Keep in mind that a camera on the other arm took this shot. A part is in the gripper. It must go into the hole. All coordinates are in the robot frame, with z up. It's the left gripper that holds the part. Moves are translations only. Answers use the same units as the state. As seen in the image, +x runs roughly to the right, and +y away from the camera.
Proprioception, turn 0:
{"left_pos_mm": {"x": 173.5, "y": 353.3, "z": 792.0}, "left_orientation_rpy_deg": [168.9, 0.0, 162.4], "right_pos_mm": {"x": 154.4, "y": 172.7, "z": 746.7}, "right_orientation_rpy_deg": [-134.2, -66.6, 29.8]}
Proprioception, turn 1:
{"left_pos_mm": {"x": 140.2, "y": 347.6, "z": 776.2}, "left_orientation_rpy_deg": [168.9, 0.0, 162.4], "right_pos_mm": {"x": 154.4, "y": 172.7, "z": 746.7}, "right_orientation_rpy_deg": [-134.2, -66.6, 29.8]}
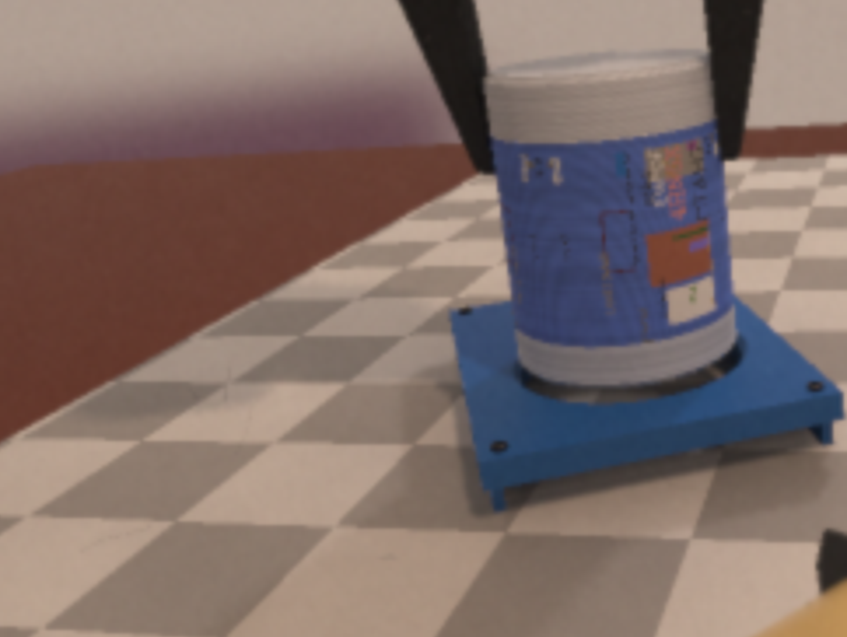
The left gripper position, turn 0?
{"x": 173.5, "y": 353.3, "z": 792.0}
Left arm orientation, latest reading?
[168.9, 0.0, 162.4]
